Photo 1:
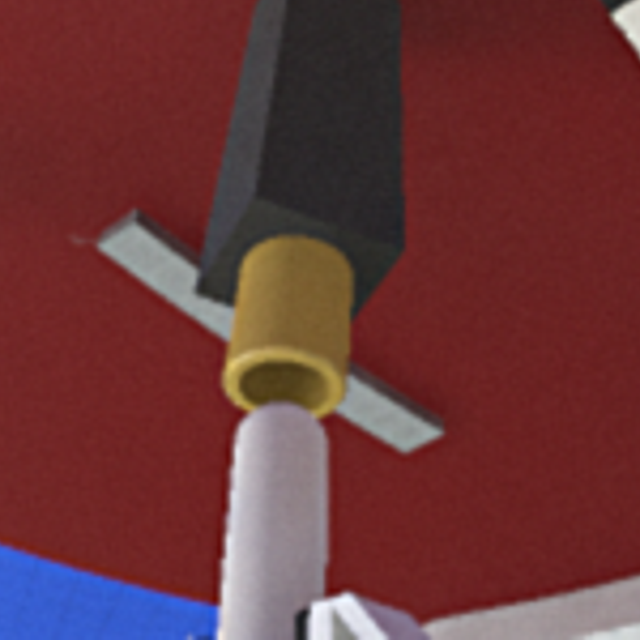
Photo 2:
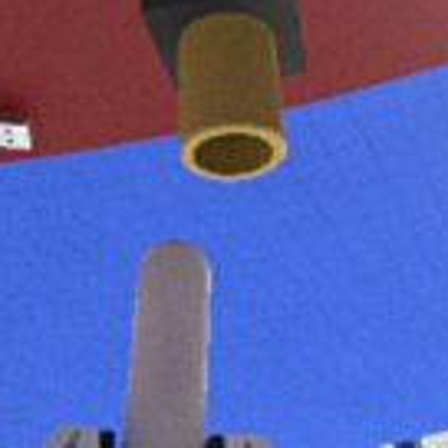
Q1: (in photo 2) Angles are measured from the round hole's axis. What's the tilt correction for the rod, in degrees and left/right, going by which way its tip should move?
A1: 3° left

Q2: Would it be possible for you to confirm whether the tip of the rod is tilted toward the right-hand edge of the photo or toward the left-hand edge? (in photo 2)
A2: It is tilted toward the right-hand edge.

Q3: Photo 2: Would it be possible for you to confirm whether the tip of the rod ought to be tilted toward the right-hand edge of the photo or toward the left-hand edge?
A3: It ought to be tilted toward the left-hand edge.

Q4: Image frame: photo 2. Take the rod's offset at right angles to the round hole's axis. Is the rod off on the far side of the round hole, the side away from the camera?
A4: Yes

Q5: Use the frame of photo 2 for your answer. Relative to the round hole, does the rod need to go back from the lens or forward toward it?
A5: Forward toward the lens, 5 mm.

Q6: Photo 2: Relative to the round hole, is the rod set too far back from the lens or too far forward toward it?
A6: Too far back from the lens, 5 mm.

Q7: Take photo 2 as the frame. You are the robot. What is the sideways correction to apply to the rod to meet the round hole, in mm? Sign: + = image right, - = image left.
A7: +7 mm

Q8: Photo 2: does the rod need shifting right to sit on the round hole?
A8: yes
